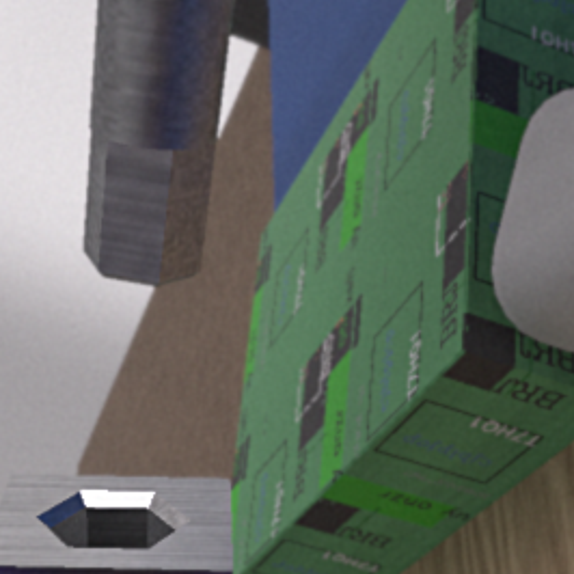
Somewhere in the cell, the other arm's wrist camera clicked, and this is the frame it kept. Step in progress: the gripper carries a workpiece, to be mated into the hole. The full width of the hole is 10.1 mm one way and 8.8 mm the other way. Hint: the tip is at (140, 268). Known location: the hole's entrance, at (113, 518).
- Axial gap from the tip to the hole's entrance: 18.0 mm
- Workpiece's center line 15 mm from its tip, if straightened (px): (140, 54)
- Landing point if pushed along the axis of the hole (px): (140, 484)
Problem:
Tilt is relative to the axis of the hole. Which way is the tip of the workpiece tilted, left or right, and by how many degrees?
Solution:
Left, 5.3 degrees
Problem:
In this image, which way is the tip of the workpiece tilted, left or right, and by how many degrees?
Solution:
Left, 5.3 degrees
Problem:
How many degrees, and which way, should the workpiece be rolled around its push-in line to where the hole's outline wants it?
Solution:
10.5° counterclockwise.
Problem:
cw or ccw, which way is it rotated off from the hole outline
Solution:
cw
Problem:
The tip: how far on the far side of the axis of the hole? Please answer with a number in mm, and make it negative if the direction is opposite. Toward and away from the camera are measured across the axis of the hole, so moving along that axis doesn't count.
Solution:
6.8
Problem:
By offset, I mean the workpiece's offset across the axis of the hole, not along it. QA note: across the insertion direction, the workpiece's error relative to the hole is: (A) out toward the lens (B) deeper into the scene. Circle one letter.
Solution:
B
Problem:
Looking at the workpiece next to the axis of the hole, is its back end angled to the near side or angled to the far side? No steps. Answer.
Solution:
Near side
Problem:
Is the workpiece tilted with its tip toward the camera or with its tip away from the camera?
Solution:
It's tilted 5.4° with its tip away from the camera.
